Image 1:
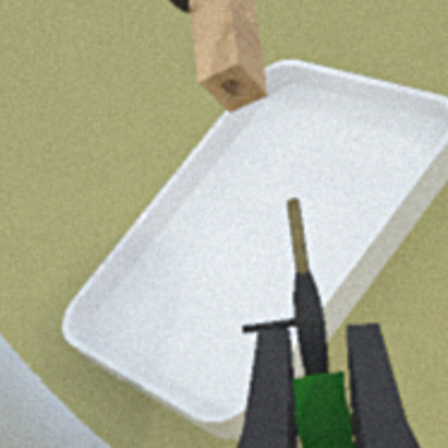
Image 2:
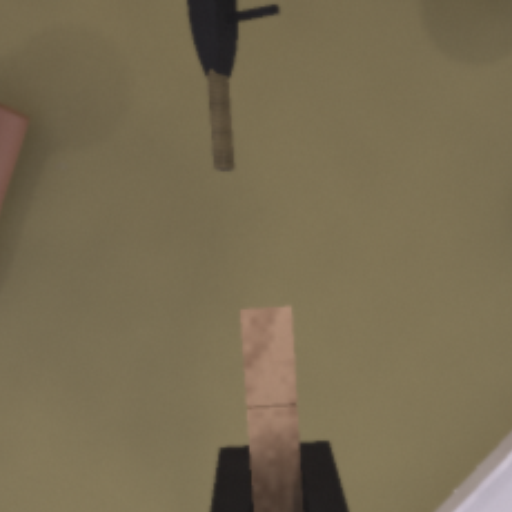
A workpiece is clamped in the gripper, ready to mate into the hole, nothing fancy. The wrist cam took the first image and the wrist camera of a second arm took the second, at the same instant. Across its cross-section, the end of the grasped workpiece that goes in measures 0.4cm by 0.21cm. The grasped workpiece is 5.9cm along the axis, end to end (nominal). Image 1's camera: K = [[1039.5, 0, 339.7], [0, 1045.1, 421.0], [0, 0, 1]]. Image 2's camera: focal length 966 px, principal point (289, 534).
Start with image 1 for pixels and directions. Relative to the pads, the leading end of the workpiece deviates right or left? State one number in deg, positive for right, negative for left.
-4.0
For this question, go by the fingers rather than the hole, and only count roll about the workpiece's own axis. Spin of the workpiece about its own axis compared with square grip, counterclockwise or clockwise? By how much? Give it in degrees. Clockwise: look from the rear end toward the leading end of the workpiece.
Unclear from this view: probably between 16.0° clockwise and 16.0° counterclockwise. A closer look or another angle would help.
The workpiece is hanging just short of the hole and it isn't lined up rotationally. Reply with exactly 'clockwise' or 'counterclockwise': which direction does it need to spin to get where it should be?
counterclockwise
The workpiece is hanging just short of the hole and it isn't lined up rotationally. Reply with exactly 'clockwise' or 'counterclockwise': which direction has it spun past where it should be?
clockwise
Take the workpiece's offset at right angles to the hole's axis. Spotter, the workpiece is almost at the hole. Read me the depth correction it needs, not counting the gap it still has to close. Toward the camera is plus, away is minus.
+3.0 mm
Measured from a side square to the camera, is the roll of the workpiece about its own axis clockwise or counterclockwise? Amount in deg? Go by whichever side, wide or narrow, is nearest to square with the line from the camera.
Can't tell exactly from this view: probably between 5.0° clockwise and 27.0° counterclockwise. A closer look or another angle would help.
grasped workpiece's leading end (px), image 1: (293, 204)
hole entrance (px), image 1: (233, 89)
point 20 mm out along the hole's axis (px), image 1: (247, 200)
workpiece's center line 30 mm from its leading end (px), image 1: (319, 389)
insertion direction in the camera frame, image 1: [-0.14, -0.92, 0.36]
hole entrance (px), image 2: (265, 308)
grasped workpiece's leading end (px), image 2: (224, 169)
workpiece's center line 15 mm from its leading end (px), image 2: (216, 55)
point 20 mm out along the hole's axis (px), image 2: (256, 158)
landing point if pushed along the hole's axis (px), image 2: (234, 310)
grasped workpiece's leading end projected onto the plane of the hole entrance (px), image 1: (278, 97)
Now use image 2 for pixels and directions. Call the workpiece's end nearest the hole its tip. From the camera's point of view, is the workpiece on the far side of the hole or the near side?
The far side
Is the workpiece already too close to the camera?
No
